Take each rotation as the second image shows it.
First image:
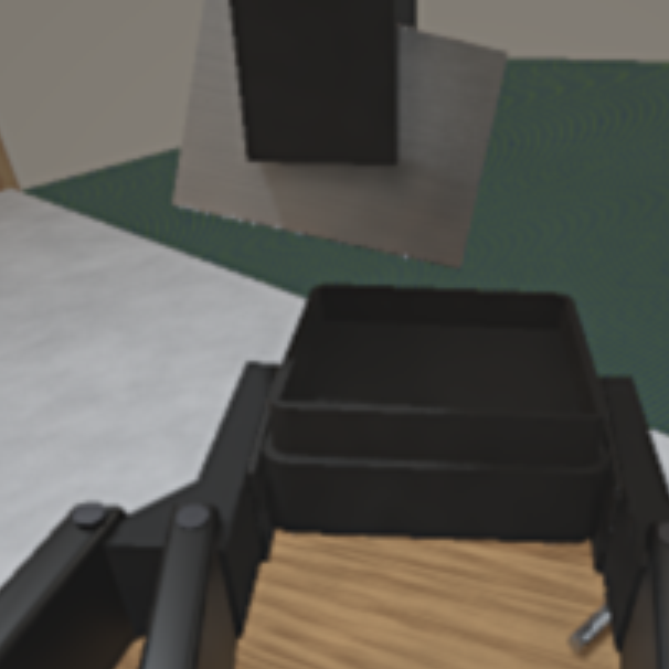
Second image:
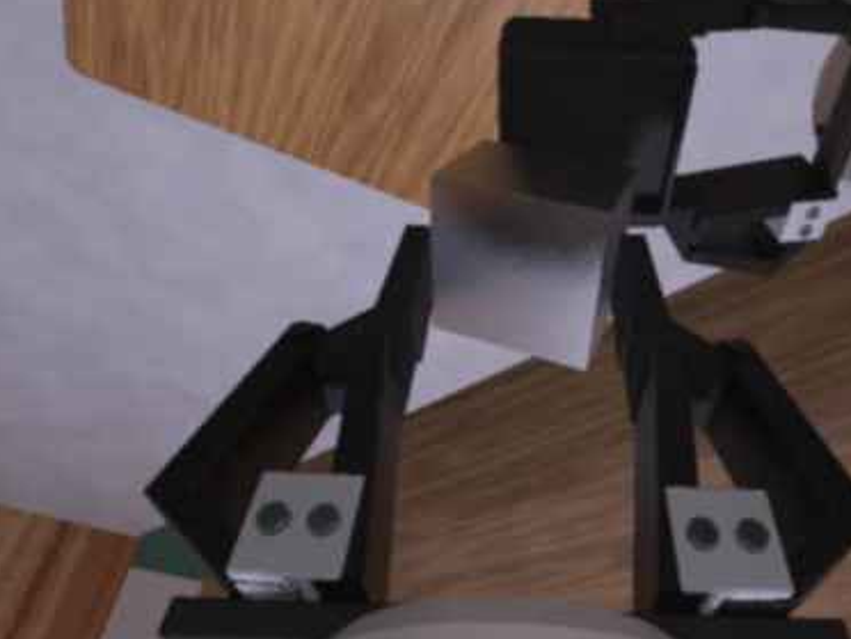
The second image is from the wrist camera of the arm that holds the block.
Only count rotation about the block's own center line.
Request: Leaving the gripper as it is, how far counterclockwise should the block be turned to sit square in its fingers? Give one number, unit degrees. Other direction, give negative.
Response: 2
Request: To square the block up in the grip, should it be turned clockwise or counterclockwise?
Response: counterclockwise
